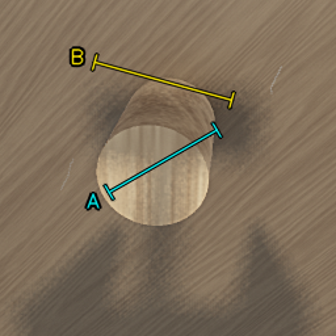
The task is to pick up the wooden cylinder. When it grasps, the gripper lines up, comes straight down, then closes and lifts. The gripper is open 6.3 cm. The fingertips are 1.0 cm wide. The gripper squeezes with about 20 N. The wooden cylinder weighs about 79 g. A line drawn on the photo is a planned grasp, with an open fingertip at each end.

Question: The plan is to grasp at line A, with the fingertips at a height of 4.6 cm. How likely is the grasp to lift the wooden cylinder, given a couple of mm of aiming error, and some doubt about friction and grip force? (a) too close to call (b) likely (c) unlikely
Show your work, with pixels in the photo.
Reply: Open fingertips: (109, 192) and (216, 130)
Way in: clear.
The fingers overlap it by 2.5 cm from their tips.
Width at the pads: 4.8 cm
Once gripped, the pads press on it head-on.
Weight: about 79 g
Center of mass: (162, 146), 0.3 cm horizontally from the middle of where it's gripped
The pads can hold that.
Answer: b
